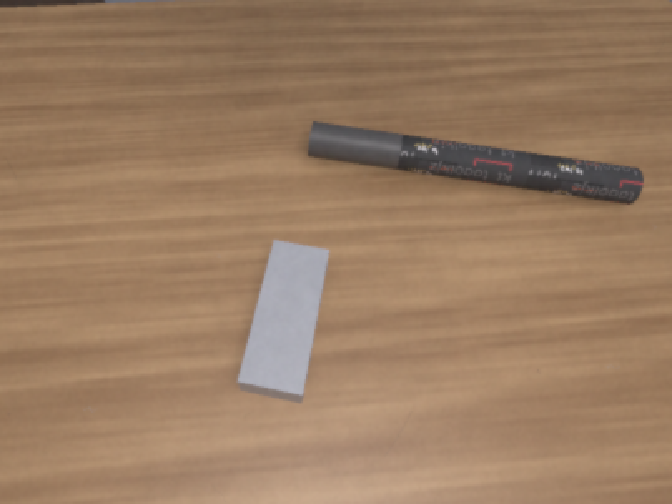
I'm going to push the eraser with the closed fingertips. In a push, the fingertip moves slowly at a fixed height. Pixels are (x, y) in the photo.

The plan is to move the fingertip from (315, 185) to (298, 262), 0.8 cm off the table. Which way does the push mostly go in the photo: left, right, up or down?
down

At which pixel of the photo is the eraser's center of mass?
(287, 316)

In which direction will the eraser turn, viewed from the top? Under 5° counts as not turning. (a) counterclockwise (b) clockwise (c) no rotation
c
